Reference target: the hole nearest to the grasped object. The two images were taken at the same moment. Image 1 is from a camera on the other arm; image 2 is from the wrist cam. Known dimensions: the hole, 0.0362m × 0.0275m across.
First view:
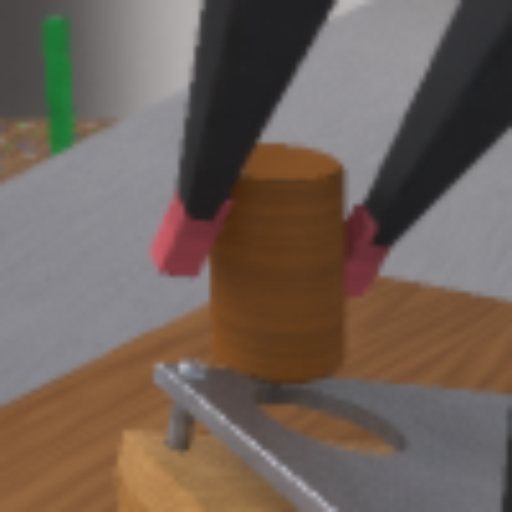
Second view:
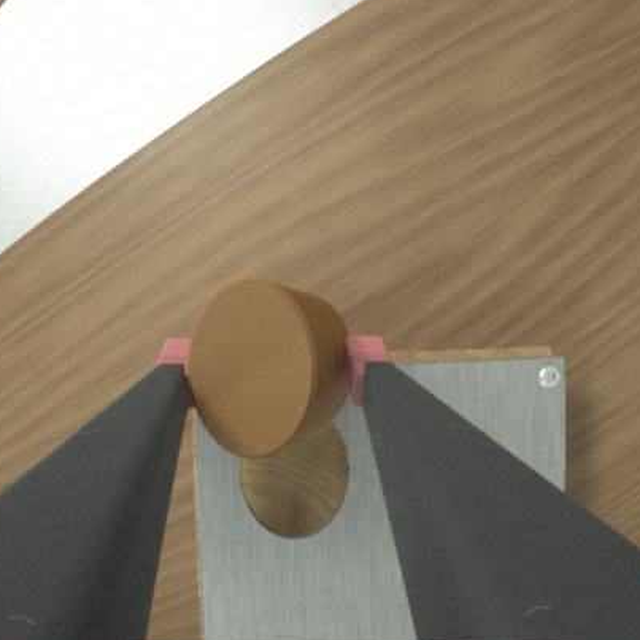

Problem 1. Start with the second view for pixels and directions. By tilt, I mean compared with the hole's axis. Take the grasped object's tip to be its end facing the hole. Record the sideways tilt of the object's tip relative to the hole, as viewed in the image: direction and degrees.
Right, 17°
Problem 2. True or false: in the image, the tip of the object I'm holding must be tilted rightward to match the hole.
False
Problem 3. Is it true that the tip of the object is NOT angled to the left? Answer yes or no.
yes
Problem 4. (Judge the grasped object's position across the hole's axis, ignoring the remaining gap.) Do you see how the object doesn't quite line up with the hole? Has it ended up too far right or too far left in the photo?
It's ended up too far right.
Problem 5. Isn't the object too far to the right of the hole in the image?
Yes
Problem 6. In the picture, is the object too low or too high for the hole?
It's too high in the picture.
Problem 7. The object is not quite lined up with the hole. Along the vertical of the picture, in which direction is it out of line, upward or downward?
Upward
